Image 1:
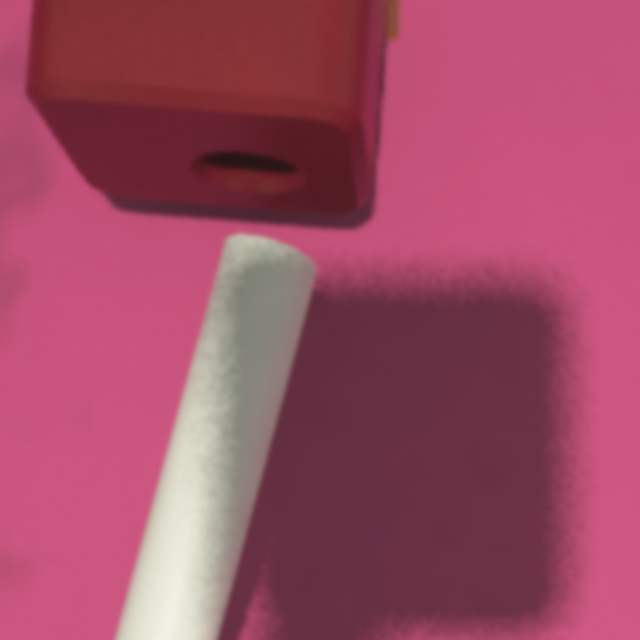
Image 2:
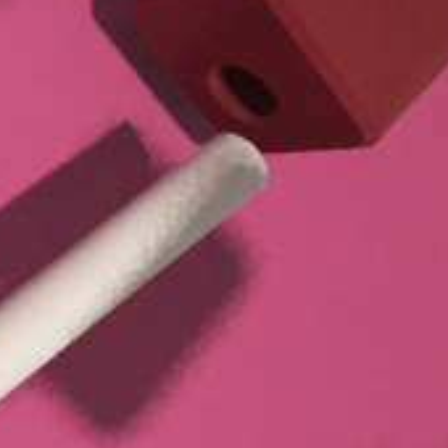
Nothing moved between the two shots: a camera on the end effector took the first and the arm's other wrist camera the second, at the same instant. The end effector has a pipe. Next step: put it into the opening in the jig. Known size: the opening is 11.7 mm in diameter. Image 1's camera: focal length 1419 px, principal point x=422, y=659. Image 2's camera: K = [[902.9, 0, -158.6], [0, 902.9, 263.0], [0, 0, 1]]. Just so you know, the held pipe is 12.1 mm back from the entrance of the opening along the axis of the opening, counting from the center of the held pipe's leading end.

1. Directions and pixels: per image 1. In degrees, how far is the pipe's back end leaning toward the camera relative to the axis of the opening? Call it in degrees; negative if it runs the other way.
+3
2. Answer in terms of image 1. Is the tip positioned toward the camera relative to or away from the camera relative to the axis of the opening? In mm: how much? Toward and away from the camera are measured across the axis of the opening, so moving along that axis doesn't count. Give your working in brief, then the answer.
Image 1: tip at x=271, y=256, opening at x=248, y=173
Image 2: tip at x=238, y=162, opening at x=242, y=95
Let g be the gap along the axis, d the offset away from image 1's camera, and s the offset to the right in image 1
s ≈ 3.5 mm
In image 1 it looks 9.0 mm out along the axis: 0.95 g + 0.32 d = 9.0
In image 2 it looks 7.0 mm across the axis (right is positive): -0.52 d + 0.85 s = 7.0
Solving: g = 12.1 mm, d = -7.7 mm
Answer: 7.7 mm toward
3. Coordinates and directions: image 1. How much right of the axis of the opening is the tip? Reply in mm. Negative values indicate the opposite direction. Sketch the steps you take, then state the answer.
Tip at x=271, y=256, opening at x=248, y=173
Gap along the axis ≈ 12.1 mm
Pushed straight in, it lands at x=279, y=155
Its miss has a component of 29.3 px right
Scale that way ≈ 8.33 px/mm
Offset = 29.3 / 8.33 = 3.5 mm
Answer: +3.5
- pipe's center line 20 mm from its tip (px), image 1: x=227, y=416
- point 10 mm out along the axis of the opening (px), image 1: x=242, y=253
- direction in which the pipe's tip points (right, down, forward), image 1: [0.25, -0.96, 0.08]
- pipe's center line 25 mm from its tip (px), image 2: x=128, y=249
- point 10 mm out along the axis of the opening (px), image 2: x=204, y=135
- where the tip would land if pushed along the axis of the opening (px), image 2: x=286, y=111
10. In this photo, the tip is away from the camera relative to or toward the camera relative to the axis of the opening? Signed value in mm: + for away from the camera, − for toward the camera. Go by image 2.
-4.5
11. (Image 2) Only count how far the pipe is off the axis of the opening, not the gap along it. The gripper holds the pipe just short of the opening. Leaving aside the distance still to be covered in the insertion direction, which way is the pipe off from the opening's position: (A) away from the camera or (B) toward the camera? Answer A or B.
B
